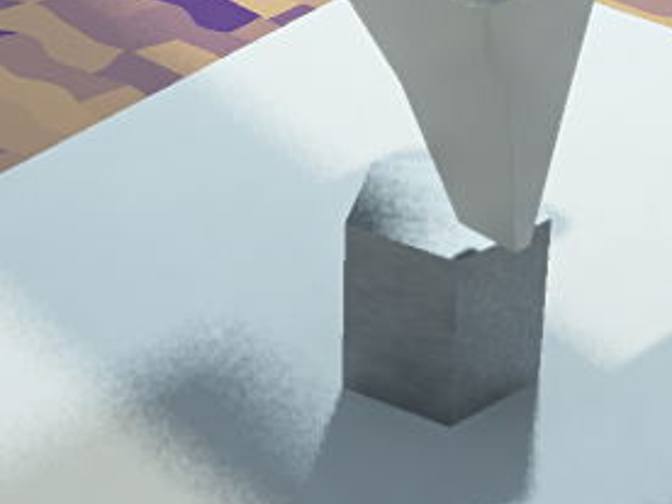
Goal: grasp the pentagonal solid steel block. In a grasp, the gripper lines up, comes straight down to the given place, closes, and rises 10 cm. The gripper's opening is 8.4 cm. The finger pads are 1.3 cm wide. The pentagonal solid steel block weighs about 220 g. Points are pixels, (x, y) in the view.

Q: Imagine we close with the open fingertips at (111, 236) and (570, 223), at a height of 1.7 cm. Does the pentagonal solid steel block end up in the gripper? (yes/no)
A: no
